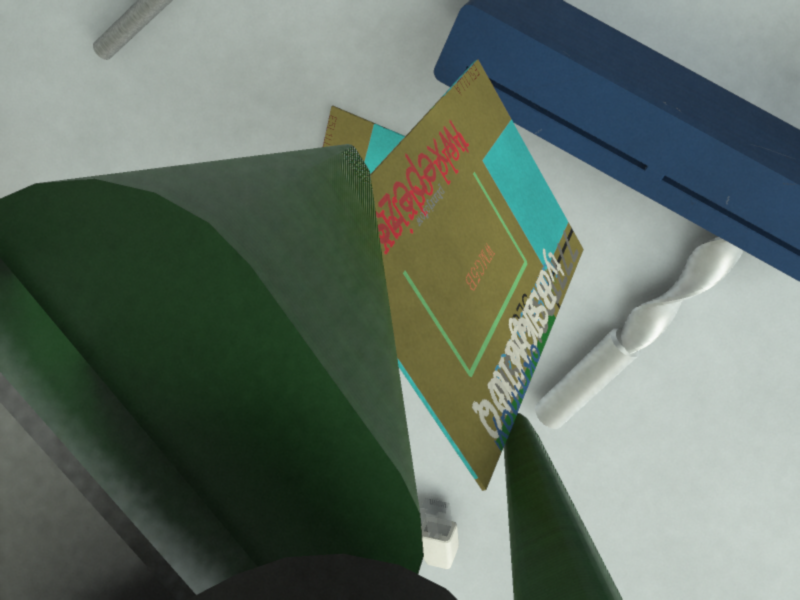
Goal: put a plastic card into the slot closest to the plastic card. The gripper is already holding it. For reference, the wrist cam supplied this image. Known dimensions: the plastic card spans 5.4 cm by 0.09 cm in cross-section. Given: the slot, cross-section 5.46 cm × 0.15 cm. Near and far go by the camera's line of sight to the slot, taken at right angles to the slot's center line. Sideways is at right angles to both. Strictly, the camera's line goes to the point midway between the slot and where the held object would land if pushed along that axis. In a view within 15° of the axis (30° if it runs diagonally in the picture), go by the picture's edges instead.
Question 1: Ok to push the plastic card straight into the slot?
Not yet. Twist the plastic card 33.9 degrees counterclockwise, as seen from its back end. Then guide it straight in.

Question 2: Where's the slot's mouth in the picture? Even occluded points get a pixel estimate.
(554, 118)

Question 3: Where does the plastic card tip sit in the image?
(531, 158)

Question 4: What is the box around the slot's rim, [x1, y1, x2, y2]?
[466, 67, 644, 169]

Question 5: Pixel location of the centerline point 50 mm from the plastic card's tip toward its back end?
(469, 262)

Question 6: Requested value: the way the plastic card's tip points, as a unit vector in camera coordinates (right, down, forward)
[0.36, -0.54, 0.76]

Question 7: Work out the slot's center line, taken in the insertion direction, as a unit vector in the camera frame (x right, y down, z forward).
[0.35, -0.54, 0.76]

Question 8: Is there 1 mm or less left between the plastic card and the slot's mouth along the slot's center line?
No

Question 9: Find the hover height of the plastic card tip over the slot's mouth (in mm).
26.4 mm

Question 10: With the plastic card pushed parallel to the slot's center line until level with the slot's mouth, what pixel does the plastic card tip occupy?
(555, 117)
